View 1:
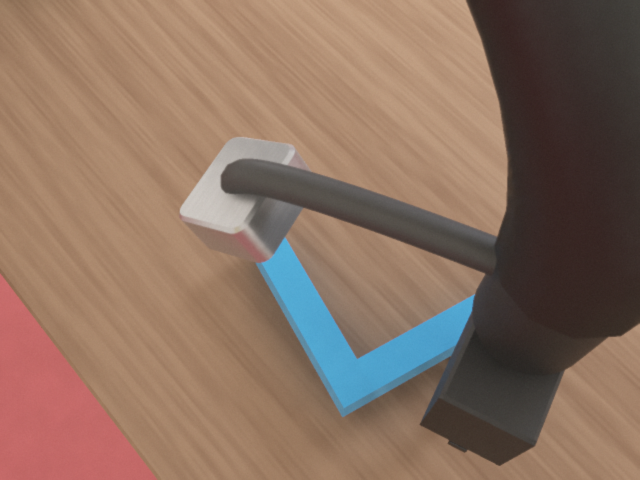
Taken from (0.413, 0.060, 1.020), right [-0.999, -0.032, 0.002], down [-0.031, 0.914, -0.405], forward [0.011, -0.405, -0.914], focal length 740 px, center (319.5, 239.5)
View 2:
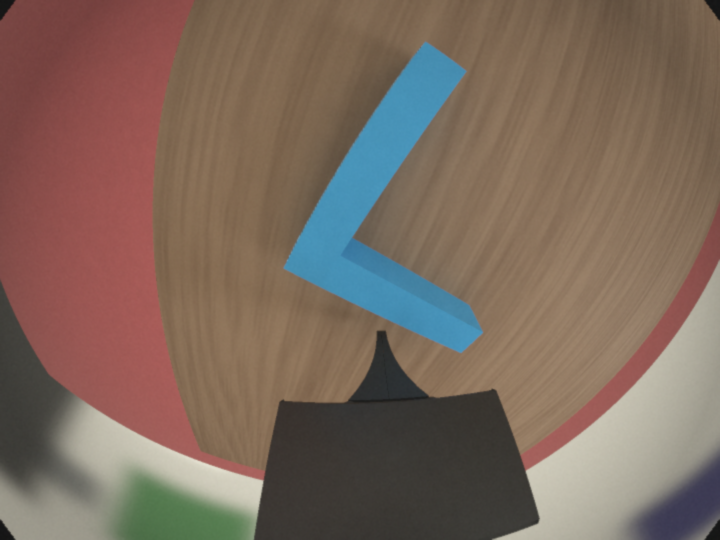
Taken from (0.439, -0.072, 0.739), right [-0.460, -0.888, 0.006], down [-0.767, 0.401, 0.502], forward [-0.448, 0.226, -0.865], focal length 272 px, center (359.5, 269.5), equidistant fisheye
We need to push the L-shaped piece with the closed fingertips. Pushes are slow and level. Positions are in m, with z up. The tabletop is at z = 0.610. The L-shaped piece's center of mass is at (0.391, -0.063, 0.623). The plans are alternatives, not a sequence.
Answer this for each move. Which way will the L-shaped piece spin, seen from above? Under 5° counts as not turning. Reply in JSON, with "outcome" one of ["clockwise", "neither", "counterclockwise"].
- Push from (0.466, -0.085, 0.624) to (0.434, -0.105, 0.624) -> {"outcome": "clockwise"}
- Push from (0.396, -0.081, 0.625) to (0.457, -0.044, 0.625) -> {"outcome": "counterclockwise"}
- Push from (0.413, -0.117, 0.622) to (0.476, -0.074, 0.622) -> {"outcome": "counterclockwise"}
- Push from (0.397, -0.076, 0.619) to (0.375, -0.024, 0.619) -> {"outcome": "neither"}
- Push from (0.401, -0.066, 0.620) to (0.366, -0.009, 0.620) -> {"outcome": "counterclockwise"}
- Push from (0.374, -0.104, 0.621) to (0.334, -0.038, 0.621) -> {"outcome": "clockwise"}
